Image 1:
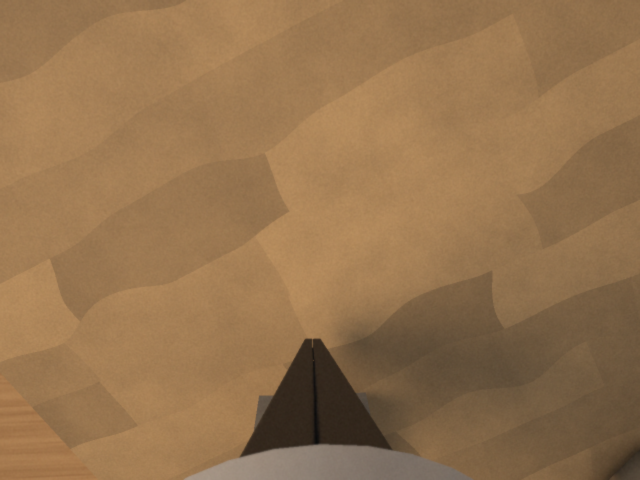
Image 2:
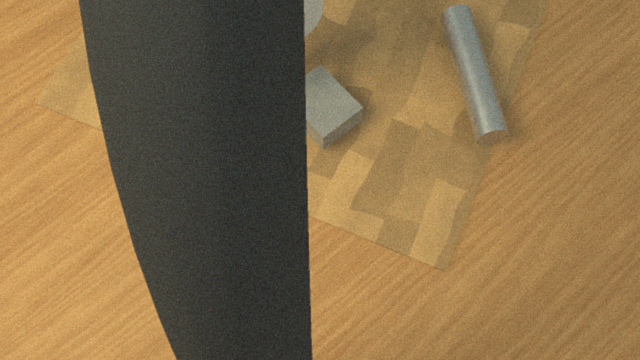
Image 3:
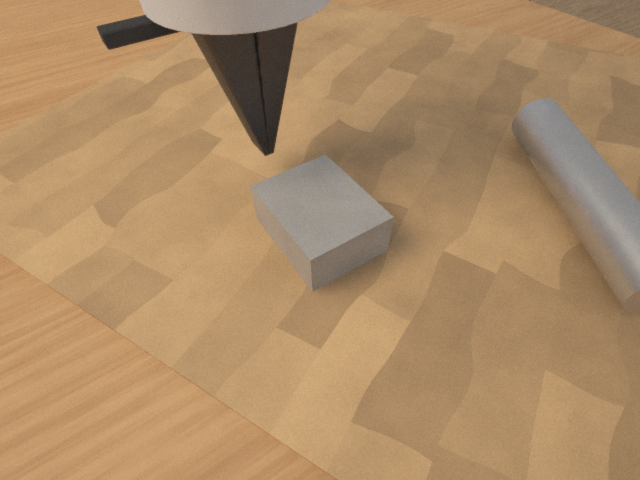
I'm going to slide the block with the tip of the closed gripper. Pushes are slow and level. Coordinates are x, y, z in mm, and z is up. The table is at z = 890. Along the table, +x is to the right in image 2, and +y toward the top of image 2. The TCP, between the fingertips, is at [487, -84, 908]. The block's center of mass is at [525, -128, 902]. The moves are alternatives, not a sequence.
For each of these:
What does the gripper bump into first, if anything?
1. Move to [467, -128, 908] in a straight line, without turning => Nothing
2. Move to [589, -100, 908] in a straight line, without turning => The block
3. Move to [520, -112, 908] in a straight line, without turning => The block
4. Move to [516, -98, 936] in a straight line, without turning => Nothing
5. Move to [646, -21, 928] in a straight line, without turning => Nothing
